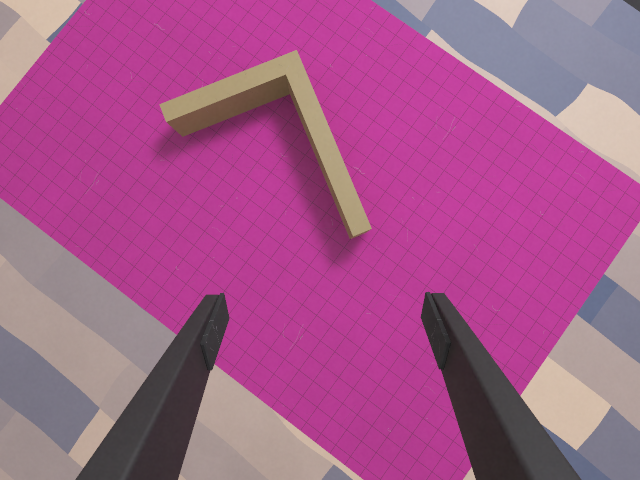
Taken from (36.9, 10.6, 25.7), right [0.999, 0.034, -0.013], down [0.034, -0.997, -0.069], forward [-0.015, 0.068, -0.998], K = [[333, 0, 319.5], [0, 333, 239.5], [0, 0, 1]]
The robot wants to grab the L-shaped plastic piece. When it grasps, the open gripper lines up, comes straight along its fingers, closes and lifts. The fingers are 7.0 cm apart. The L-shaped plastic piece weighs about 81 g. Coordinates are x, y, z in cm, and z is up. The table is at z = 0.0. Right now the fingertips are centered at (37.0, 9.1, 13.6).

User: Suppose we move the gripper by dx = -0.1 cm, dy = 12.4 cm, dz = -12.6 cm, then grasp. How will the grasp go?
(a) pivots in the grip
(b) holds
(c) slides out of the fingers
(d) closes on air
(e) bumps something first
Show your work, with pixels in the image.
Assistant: Open fingertips: (283, 119) and (375, 118)
Their height above the table: 1.0 cm
Way in: clear.
The fingers overlap it by 2.6 cm from their tips.
Width at the pads: 2.2 cm
Once gripped, the pads press on it head-on.
Weight: about 81 g
Center of mass: (285, 128)
The pads can hold that.
Answer: b
